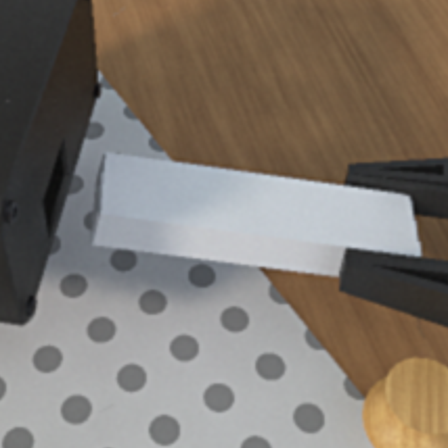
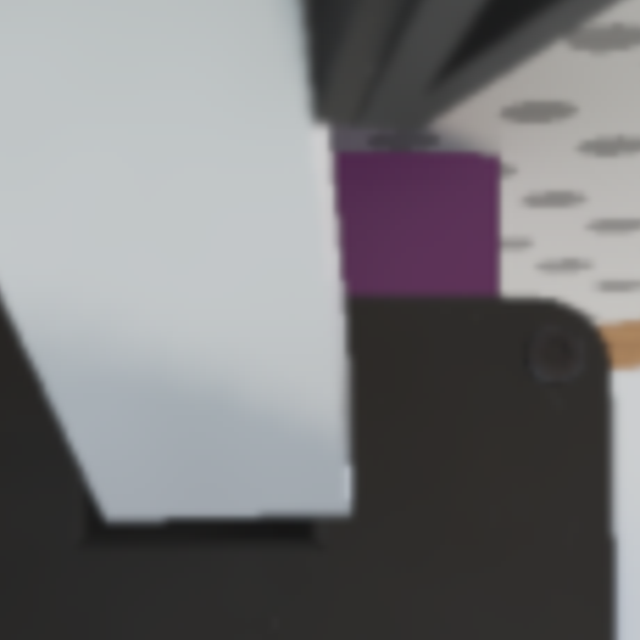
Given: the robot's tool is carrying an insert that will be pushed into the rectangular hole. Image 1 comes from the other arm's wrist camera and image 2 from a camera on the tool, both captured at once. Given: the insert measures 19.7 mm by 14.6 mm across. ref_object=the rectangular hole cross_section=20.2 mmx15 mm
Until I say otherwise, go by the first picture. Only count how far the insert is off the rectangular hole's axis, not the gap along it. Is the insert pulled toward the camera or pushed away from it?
pulled
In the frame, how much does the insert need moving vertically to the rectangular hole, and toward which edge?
1.3 mm, toward the top edge
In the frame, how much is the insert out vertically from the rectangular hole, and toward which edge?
1.3 mm, toward the bottom edge
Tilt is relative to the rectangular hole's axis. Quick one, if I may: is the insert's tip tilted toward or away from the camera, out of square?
Toward
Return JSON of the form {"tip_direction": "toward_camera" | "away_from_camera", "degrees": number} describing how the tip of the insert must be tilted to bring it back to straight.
{"tip_direction": "away_from_camera", "degrees": 15}
